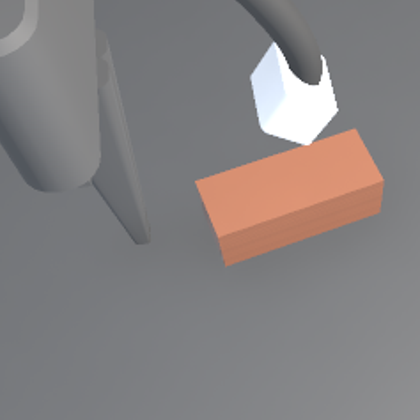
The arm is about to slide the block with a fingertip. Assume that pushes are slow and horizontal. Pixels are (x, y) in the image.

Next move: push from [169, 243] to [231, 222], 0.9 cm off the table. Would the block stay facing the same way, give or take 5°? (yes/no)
yes
